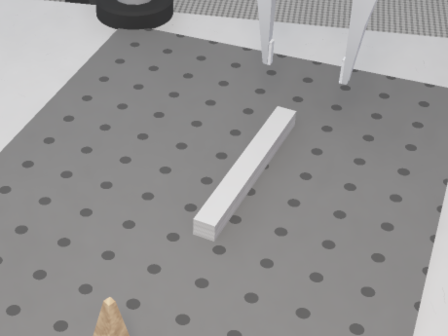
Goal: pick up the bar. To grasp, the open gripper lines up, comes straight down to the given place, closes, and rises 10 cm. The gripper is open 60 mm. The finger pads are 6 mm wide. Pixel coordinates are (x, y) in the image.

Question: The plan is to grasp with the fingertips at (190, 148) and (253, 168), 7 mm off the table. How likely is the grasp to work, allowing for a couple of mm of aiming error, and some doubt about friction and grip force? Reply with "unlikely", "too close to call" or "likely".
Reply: unlikely
